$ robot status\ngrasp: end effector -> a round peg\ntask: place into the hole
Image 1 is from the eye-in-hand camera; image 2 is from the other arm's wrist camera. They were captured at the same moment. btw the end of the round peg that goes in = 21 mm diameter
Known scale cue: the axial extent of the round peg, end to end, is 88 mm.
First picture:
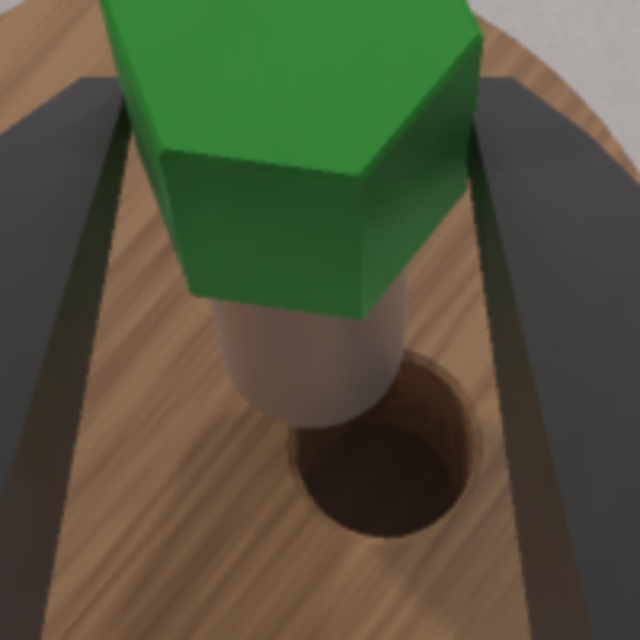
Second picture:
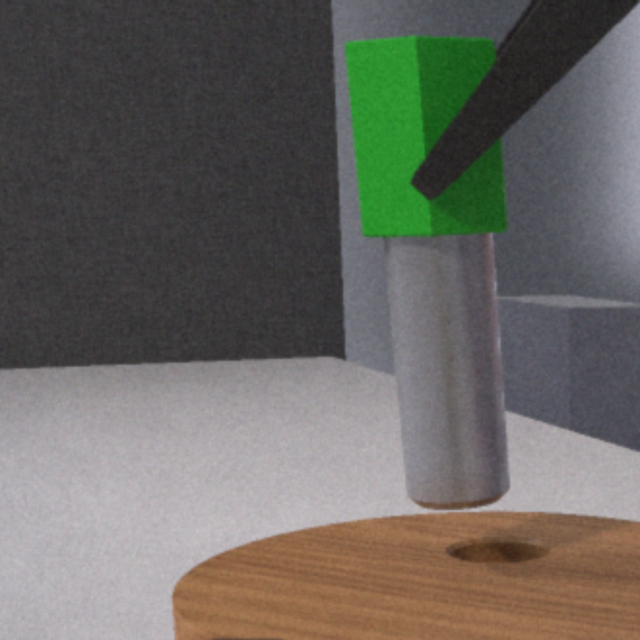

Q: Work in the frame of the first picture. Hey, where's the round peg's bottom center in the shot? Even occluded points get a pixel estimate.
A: [312, 341]
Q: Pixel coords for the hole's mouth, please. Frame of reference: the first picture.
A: [385, 444]
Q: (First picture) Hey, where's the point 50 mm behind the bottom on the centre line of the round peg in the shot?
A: [300, 184]
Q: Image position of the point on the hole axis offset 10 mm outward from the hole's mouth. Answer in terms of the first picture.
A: [387, 427]
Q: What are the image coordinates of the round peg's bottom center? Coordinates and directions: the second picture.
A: [459, 499]
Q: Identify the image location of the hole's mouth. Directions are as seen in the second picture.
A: [500, 549]
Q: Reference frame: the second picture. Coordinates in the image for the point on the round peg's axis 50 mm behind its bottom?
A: [439, 251]
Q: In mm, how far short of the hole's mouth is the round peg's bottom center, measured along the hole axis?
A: 13 mm
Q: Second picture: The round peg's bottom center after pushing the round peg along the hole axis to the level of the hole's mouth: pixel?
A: [460, 561]
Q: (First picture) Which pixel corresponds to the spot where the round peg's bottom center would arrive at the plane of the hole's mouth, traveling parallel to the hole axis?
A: [312, 366]
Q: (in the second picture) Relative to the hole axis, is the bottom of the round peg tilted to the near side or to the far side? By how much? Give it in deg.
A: far side, 1 degree
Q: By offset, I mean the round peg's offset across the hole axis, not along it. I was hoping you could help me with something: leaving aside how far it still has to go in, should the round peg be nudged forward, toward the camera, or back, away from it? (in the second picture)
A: back
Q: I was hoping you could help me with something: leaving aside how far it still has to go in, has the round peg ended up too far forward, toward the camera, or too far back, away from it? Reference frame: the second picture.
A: forward
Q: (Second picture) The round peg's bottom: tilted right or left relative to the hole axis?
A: right
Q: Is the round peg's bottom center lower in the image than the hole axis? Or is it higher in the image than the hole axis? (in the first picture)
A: higher
